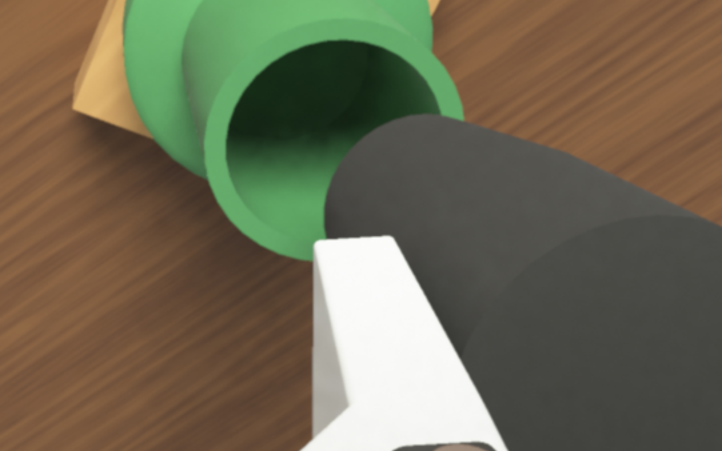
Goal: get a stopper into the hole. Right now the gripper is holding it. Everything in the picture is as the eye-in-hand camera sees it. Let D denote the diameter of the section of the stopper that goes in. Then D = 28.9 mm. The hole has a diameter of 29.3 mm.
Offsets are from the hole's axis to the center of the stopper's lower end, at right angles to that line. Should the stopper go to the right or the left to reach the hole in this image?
The left
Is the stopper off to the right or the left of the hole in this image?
The right
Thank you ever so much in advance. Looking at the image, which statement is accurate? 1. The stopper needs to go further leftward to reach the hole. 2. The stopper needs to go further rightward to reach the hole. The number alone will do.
1
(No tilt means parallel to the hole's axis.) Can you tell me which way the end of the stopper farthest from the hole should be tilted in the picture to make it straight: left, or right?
Left
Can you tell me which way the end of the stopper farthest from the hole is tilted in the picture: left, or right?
Right
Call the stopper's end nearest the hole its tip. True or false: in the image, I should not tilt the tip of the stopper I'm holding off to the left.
True
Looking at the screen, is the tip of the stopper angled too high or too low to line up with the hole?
Too low
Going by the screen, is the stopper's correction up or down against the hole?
The correction is up on the screen.
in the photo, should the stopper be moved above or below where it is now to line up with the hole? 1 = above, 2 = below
1
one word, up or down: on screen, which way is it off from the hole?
down
